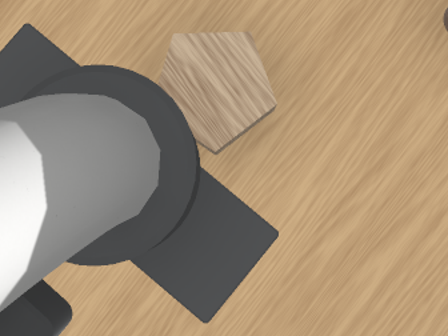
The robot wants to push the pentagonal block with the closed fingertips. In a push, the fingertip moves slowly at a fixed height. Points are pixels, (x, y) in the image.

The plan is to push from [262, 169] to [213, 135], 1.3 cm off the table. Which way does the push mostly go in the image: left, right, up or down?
left

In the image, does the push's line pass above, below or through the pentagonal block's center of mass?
Below it

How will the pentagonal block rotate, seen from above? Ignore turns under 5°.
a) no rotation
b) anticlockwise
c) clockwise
c
